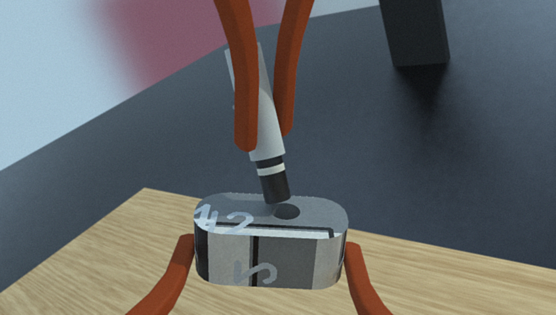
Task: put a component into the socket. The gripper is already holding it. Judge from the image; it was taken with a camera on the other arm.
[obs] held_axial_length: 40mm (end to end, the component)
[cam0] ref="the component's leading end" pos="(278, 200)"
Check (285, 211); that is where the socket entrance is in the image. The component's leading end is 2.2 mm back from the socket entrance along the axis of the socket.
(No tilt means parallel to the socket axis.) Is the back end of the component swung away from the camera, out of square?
Yes
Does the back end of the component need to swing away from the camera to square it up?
No
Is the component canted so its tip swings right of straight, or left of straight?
Right
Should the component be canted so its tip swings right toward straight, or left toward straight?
Left
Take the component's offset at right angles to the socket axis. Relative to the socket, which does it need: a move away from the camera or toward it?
toward
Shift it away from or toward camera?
Toward
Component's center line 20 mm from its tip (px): (260, 125)
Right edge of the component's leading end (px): (291, 197)
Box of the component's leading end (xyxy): [265, 195, 291, 204]
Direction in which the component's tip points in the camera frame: [0.22, 0.97, 0.13]
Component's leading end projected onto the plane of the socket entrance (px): (277, 207)
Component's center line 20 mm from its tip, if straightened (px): (282, 129)
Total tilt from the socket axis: 25°
